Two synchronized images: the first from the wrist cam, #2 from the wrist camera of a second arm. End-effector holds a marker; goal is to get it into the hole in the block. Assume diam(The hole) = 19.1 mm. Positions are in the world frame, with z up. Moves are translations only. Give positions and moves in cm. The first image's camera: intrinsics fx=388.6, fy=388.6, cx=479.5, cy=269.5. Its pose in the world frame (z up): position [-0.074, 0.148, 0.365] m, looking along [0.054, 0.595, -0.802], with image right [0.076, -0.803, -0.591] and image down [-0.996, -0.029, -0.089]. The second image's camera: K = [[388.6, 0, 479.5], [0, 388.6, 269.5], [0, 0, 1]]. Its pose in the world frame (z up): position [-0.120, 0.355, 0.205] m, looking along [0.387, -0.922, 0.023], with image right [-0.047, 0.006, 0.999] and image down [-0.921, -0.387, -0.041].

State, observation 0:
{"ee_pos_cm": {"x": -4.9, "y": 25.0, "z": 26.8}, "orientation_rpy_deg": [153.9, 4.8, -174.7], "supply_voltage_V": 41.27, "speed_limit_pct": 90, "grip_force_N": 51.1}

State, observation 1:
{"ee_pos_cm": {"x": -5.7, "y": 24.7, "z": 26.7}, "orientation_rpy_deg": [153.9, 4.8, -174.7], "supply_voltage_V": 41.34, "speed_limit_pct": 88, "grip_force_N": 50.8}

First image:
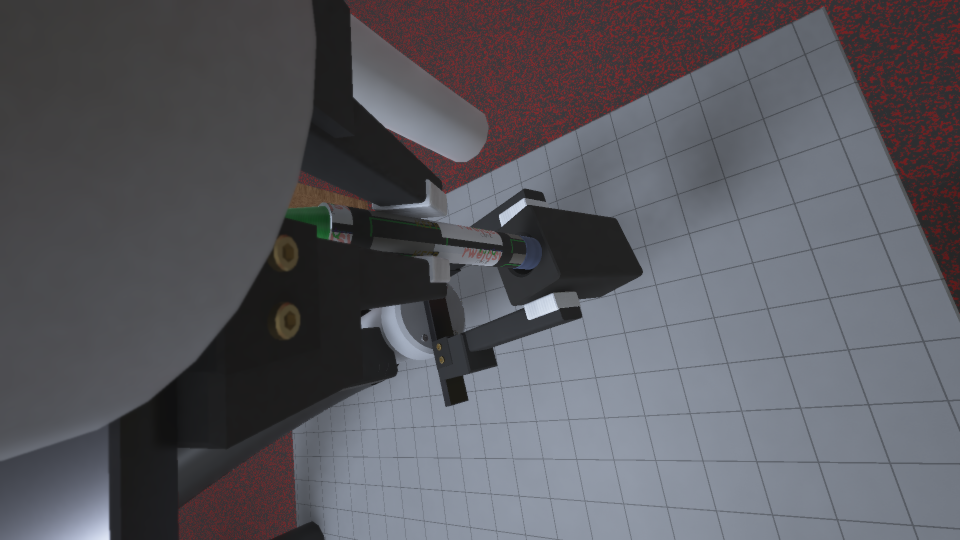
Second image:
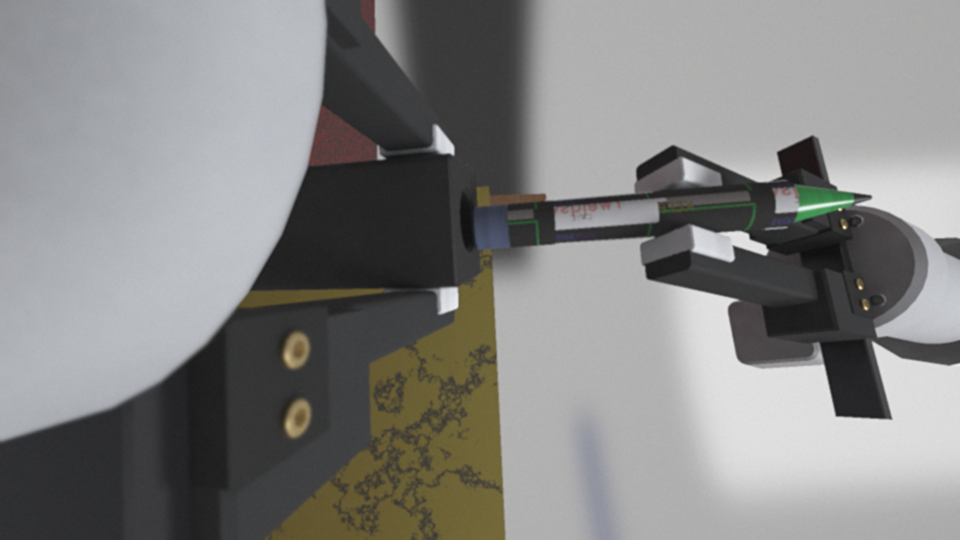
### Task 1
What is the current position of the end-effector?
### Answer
{"x": -5.7, "y": 24.7, "z": 26.7}
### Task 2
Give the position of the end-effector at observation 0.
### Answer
{"x": -4.9, "y": 25.0, "z": 26.8}
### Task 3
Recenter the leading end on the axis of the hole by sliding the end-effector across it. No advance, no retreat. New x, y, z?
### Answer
{"x": -5.7, "y": 25.4, "z": 26.6}
